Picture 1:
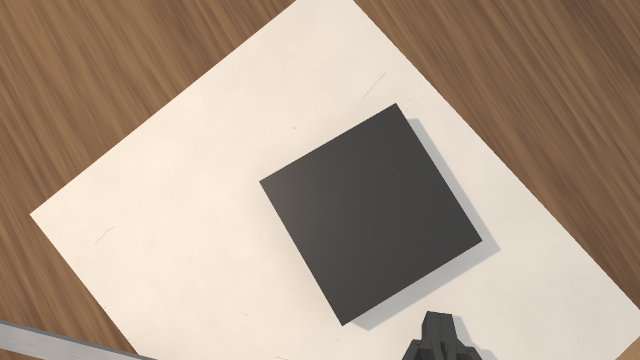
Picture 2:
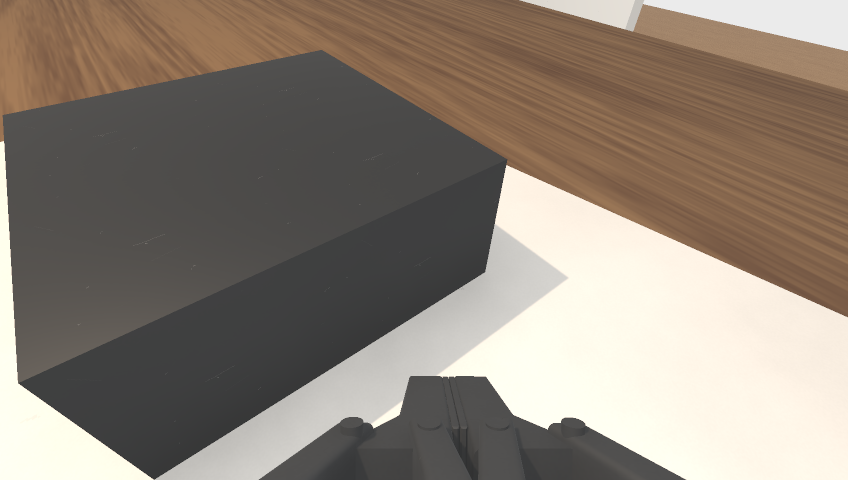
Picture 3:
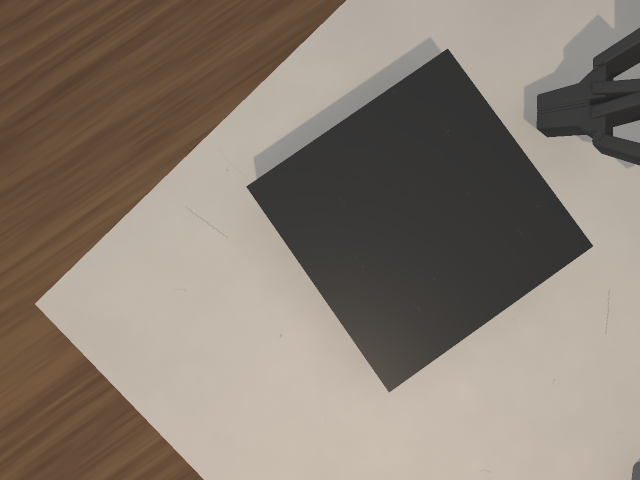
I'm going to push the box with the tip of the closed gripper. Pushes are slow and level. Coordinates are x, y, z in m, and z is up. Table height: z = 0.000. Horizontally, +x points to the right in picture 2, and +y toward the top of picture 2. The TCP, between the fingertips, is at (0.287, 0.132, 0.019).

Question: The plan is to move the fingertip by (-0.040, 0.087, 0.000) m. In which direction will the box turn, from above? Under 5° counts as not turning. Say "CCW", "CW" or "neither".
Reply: CCW

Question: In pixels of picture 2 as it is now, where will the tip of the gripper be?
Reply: (347, 214)

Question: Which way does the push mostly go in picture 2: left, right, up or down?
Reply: up
